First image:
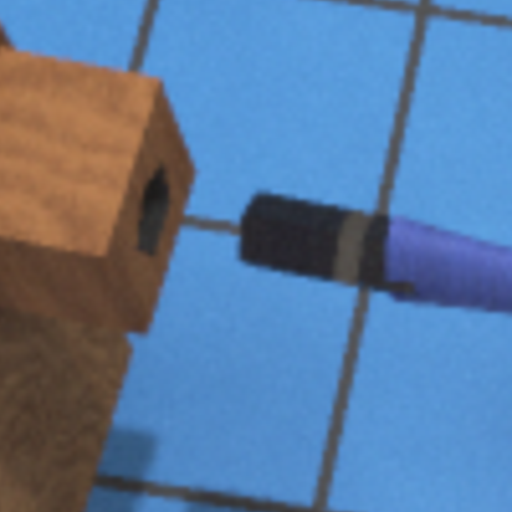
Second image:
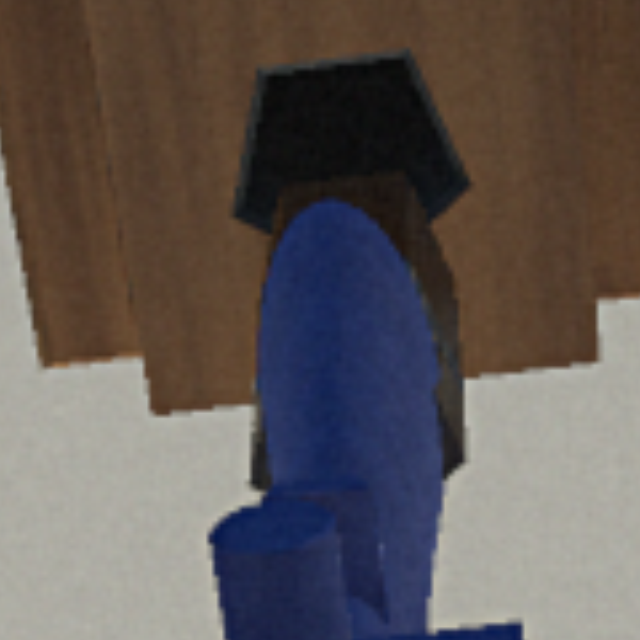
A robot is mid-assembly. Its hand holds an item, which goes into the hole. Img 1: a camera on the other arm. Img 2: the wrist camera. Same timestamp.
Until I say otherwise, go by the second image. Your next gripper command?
It's lined up and straight, so push it straight in.
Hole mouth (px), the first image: [153, 211]
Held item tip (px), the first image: [248, 230]
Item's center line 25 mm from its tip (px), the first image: [471, 274]
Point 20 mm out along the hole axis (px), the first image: [331, 247]
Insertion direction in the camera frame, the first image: [-0.98, -0.20, 0.02]
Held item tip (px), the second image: [353, 257]
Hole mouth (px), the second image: [346, 162]
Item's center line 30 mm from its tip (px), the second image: [353, 555]
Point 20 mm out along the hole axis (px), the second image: [348, 329]
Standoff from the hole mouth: 10.8 mm
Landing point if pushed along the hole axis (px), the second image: [352, 171]
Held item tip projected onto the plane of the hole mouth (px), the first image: [152, 211]
